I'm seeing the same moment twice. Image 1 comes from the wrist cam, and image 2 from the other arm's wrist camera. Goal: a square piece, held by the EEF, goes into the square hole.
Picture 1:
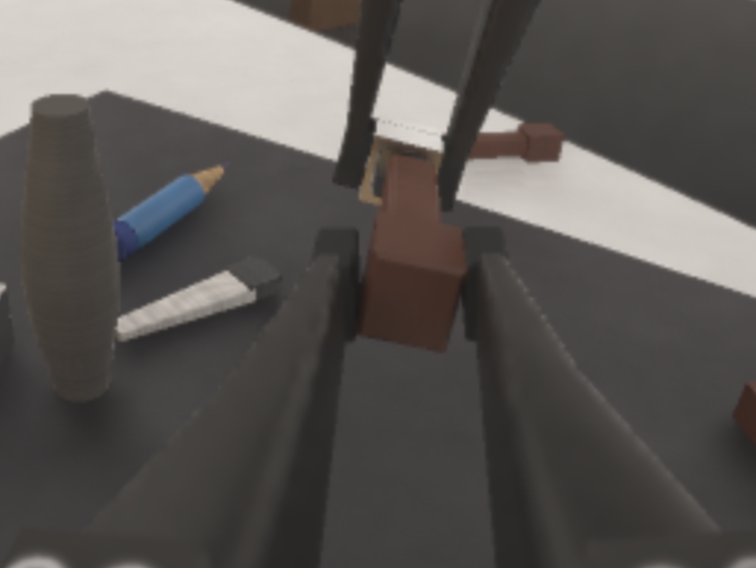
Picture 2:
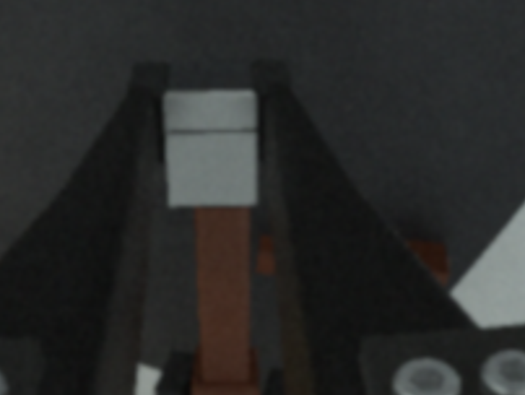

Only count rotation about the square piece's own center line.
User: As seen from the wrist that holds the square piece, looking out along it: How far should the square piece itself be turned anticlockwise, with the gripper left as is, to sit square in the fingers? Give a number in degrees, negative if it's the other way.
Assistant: +14

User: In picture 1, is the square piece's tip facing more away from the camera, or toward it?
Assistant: away

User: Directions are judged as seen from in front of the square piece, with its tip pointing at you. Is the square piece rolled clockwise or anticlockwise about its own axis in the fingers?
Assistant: anticlockwise

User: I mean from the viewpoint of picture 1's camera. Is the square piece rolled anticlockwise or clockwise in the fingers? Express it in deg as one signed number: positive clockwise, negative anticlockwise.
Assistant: +14

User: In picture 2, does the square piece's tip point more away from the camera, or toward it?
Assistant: toward

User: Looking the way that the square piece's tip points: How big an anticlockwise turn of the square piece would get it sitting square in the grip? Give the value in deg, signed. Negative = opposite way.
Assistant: +14
